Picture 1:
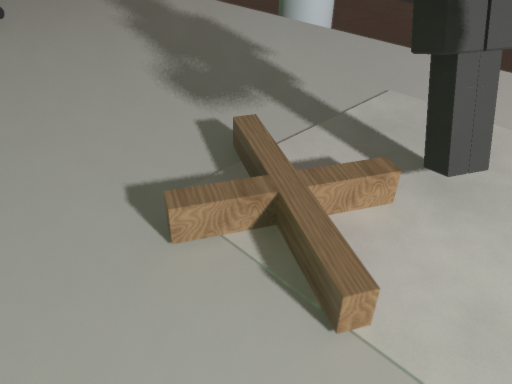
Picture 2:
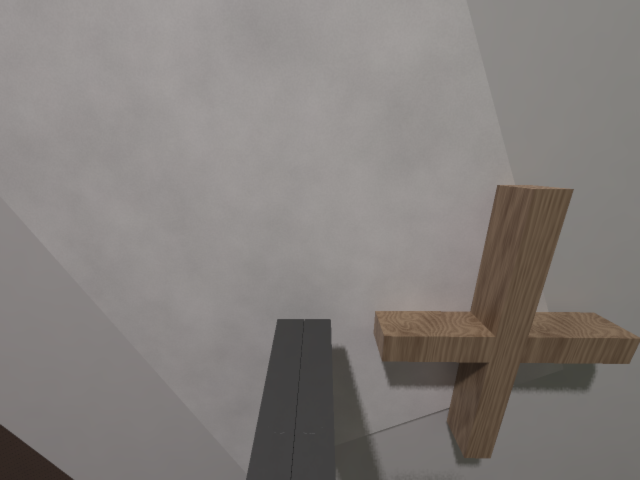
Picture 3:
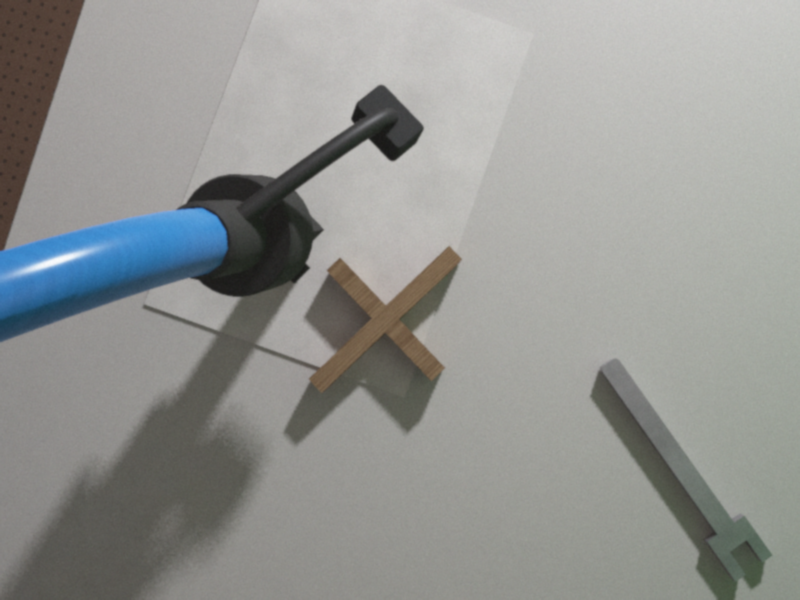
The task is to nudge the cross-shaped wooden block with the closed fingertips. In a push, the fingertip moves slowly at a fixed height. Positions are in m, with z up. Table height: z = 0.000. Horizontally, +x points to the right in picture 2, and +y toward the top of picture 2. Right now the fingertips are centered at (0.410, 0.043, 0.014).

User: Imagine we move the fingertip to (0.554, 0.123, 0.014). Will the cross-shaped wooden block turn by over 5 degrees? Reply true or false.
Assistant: true

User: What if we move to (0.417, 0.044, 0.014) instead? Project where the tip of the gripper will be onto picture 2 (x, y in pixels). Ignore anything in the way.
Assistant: (317, 330)

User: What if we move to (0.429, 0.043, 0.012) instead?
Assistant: (338, 328)

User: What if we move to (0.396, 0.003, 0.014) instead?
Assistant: (283, 386)

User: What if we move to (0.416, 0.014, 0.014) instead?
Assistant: (317, 373)
